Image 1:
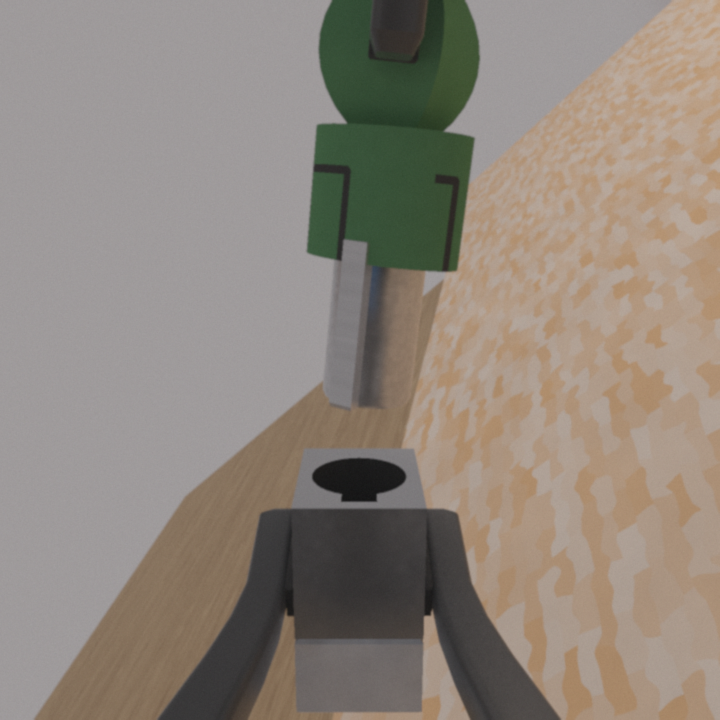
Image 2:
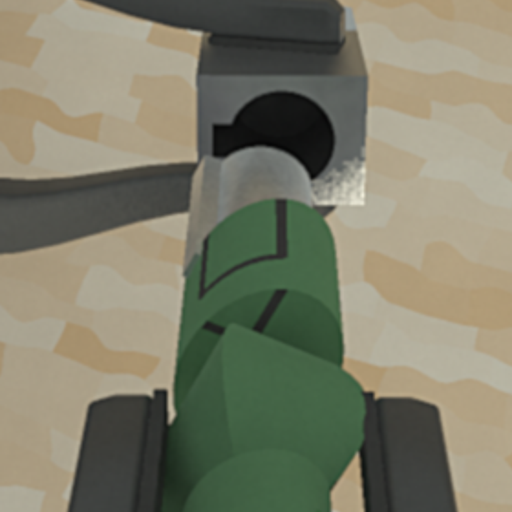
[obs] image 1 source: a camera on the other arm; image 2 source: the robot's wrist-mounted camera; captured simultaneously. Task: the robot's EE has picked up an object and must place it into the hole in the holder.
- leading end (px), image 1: [366, 395]
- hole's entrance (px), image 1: [359, 475]
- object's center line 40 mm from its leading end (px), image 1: [394, 121]
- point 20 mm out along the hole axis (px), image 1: [359, 355]
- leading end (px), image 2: [260, 190]
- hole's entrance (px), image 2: [281, 141]
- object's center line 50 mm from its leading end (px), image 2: [256, 451]
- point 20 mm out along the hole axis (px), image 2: [284, 200]
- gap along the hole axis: 14.4 mm
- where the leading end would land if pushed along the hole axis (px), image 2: [260, 148]
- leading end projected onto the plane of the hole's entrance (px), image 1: [365, 482]

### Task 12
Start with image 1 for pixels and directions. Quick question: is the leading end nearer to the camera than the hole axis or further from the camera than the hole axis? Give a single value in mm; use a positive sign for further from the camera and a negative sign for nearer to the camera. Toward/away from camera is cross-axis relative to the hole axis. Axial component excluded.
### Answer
-3.0

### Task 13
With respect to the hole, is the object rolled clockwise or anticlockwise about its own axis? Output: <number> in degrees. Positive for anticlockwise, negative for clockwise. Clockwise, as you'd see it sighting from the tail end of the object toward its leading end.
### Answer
-26.0

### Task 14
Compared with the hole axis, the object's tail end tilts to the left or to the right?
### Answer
right

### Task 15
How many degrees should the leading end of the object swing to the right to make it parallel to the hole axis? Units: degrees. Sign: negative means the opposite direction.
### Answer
5.6

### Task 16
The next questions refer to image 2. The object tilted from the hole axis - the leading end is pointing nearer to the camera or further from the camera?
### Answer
nearer

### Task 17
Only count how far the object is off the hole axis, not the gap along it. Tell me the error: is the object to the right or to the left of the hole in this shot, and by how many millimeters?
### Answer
To the left, 3.0 millimeters

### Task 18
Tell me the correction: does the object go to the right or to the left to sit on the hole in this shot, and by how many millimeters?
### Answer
To the right, 3.0 millimeters
